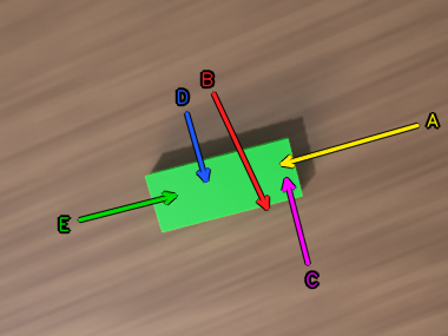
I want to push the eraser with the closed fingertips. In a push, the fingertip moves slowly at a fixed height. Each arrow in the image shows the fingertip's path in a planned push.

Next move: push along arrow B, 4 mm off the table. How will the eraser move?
It slides, and turns clockwise by about 50° (seen from above).
